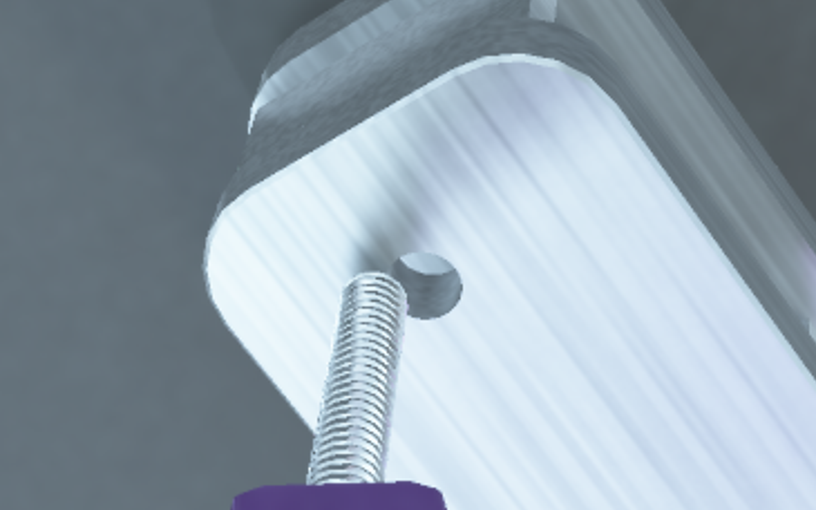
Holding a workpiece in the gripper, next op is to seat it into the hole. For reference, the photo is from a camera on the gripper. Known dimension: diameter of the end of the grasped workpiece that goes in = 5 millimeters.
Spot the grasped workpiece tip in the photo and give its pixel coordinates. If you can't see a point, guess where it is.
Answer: [374, 299]
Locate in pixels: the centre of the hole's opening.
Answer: [423, 286]
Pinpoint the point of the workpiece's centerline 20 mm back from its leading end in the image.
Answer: [349, 458]
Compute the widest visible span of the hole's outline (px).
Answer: 78 px
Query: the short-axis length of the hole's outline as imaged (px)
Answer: 67 px
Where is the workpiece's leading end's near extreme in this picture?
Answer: [379, 270]
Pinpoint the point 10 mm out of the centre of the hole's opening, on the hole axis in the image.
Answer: [410, 360]
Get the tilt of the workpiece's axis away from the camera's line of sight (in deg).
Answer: 31 degrees
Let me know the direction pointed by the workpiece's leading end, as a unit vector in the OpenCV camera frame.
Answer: [0.12, -0.44, 0.89]
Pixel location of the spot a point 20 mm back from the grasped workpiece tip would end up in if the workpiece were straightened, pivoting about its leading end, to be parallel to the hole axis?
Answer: [340, 458]
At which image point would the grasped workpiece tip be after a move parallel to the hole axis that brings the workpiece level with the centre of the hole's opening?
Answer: [376, 287]
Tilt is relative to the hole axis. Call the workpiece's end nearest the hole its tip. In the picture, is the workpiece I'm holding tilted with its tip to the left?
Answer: Yes
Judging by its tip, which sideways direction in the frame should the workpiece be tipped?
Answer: Right
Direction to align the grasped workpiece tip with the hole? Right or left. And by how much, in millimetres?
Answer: right, 3.3 mm
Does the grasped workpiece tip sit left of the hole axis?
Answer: yes
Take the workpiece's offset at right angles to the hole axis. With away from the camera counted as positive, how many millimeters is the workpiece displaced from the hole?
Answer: 0.9 mm
